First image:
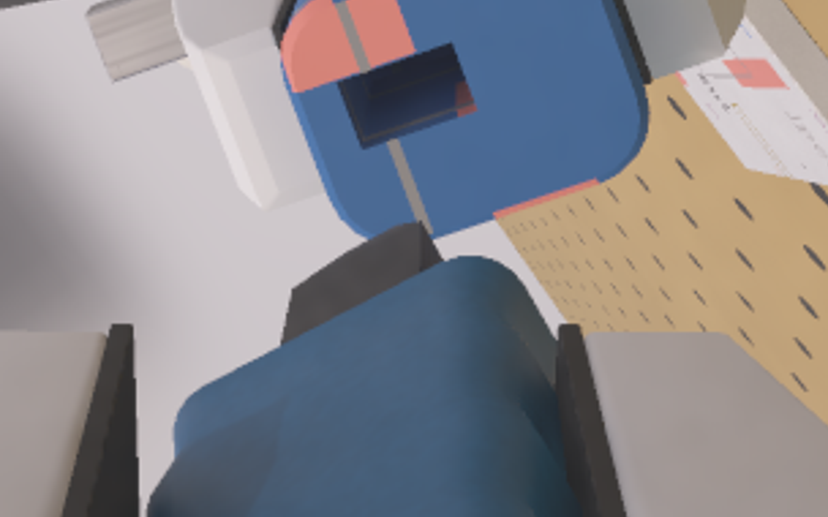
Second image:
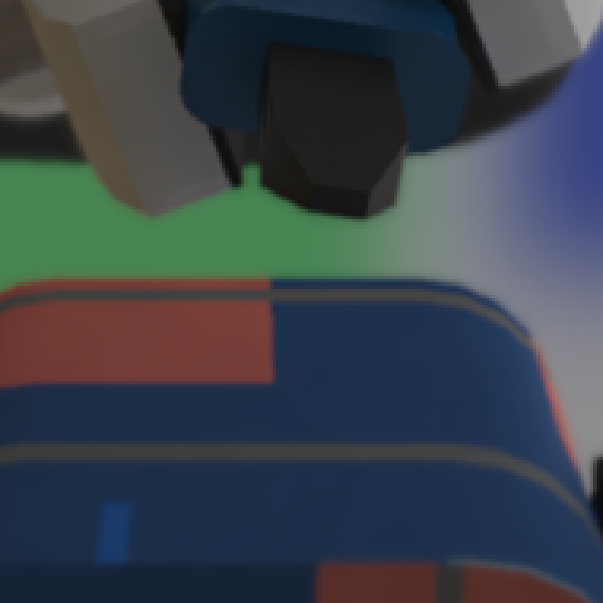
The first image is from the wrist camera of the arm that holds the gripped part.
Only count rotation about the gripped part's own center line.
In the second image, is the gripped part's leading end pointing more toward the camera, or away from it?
toward

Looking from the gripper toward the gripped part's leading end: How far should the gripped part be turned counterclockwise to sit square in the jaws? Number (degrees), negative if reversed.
-30

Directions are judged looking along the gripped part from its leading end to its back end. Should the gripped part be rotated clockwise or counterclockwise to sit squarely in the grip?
counterclockwise
